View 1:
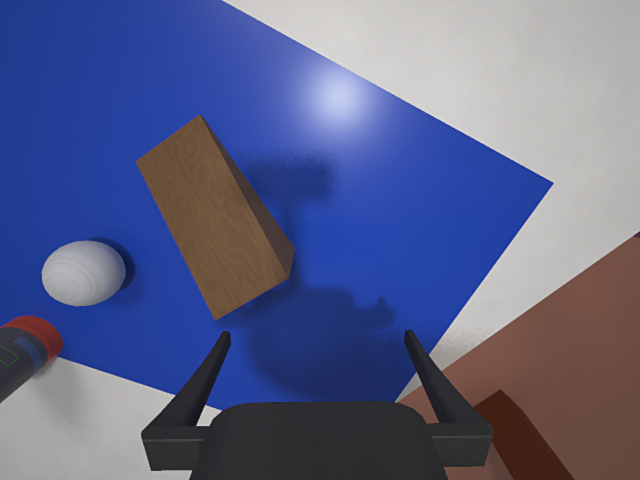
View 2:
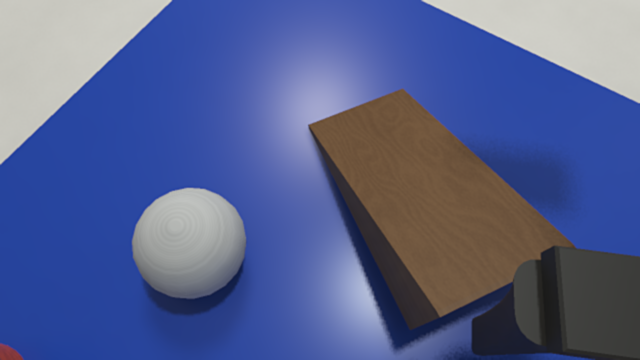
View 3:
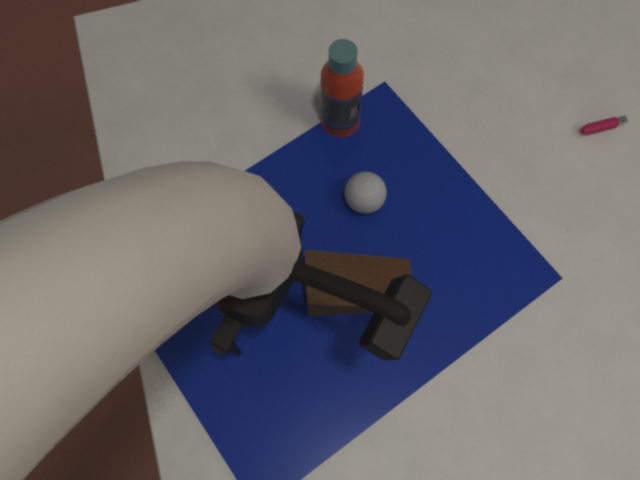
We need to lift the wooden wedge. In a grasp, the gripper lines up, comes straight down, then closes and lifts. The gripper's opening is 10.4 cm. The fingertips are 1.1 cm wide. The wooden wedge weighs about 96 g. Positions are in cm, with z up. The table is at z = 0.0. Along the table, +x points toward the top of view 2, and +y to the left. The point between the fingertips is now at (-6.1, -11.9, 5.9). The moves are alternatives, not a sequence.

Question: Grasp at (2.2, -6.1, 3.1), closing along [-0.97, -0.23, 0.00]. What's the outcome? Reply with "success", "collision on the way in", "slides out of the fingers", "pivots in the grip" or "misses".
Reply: collision on the way in

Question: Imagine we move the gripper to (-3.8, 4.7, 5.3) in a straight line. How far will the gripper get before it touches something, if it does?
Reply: All the way

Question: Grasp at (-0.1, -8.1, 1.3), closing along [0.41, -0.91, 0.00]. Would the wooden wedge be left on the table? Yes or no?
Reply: No

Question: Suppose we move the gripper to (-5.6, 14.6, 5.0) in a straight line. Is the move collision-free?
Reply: No.
